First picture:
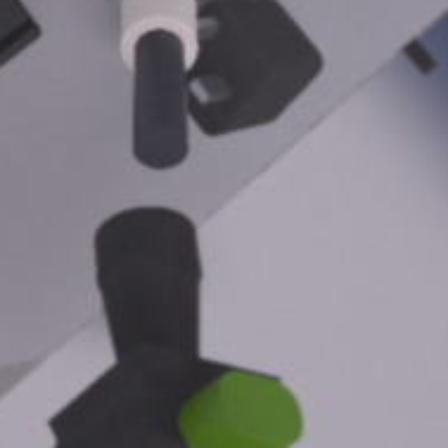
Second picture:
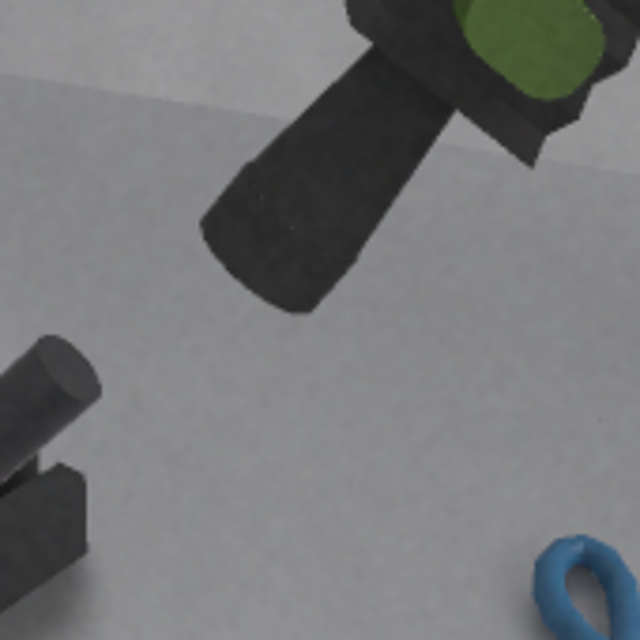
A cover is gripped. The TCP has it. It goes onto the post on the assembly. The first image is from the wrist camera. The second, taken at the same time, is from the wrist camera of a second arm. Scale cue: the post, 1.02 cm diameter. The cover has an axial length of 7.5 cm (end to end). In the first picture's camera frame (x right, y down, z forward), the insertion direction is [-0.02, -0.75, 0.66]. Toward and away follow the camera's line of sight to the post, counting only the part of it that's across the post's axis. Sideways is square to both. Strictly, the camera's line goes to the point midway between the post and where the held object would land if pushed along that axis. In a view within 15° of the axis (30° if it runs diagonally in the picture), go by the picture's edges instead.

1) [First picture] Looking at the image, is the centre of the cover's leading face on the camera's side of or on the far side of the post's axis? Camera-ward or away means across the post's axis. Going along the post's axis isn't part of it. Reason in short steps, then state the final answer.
The first picture: leading end at [145, 236], post at [160, 148]
The second picture: leading end at [256, 266], post at [70, 368]
Let g be the gap along the axis, d the offset away from the first picture's camera, and s the offset to the right in the first picture
s ≈ -2.6 mm
In the first picture it looks 13.7 mm out along the axis: 0.65 g + 0.76 d + 0.01 s = 13.7
In the second picture it looks 5.2 mm across the axis (down is positive): -0.77 d - 0.63 s = 5.2
Solving: g = 26.5 mm, d = -4.6 mm
Final answer: Camera's side
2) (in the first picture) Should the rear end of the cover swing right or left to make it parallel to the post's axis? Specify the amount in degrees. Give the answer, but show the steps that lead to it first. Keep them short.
Leading end at [145, 236]
30 mm back along its center line: [163, 408]
If it were straight, that would be at [144, 394]
The difference has a component of 18.4 px right
At about 7.27 px/mm, that's 18.4 / 7.27 = 2.5 mm
Its rear end leans asin(2.5 / 30) = 5° that way, so its leading end points left
Final answer: Left, 5 deg
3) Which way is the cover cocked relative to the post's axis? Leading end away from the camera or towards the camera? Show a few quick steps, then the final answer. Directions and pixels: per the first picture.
Leading end at [145, 236]
30 mm back along its center line: [163, 408]
If it were straight, that would be at [144, 394]
The difference has a component of 15.6 px away from the camera
At about 4.1 px/mm, that's 15.6 / 4.1 = 3.8 mm
Its rear end leans asin(3.8 / 30) = 7° that way, so its leading end points towards the camera
Final answer: Towards
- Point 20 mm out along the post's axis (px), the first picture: [161, 228]
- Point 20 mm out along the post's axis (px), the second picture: [187, 264]
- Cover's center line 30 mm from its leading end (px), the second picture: [437, 51]
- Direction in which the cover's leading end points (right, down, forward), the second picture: [-0.60, 0.66, 0.45]
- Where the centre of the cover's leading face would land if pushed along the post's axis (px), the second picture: [96, 403]
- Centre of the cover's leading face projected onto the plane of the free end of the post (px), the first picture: [145, 128]
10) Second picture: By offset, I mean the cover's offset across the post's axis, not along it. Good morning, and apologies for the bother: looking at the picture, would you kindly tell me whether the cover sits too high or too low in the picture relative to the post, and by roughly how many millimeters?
Too low, by 5.2 mm
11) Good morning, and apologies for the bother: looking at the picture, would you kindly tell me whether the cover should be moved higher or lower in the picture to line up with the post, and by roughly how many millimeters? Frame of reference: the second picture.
Higher, by 5.2 mm
